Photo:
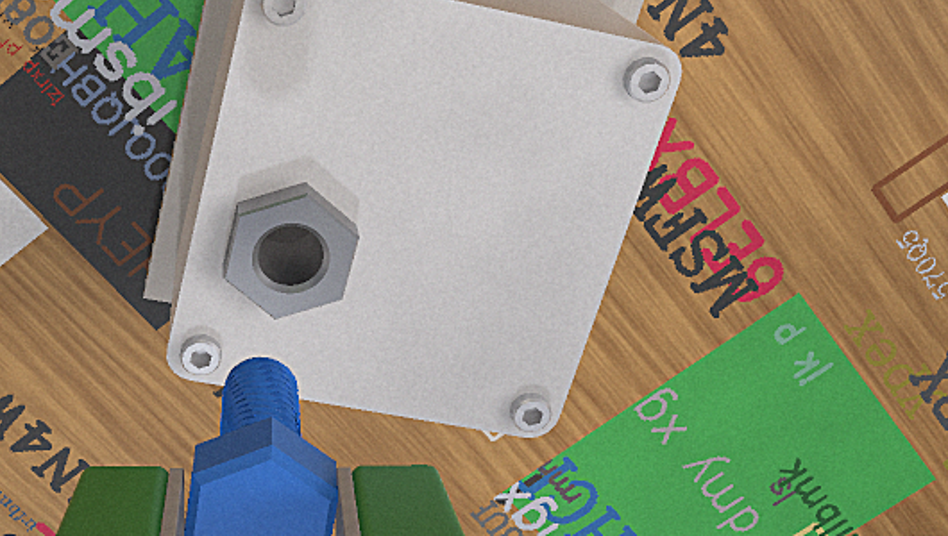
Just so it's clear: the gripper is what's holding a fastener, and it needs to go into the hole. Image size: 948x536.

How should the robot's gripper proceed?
Tilt the fastener's tail end 5 degrees further from the camera, pivoting on its tip. Move the fastener 5.9 mm to the right and 4.9 mm nearer to the camera. Then slide it straight in.
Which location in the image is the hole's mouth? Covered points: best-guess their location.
(291, 258)
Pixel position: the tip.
(260, 389)
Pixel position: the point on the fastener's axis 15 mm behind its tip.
(260, 451)
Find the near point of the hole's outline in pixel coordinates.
(288, 228)
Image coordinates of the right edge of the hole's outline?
(324, 255)
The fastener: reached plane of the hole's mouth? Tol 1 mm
no
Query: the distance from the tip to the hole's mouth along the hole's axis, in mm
26.9 mm
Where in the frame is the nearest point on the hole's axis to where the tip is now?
(302, 352)
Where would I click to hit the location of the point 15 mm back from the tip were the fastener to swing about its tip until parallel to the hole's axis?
(264, 461)
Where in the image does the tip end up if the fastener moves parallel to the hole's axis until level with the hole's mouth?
(255, 290)
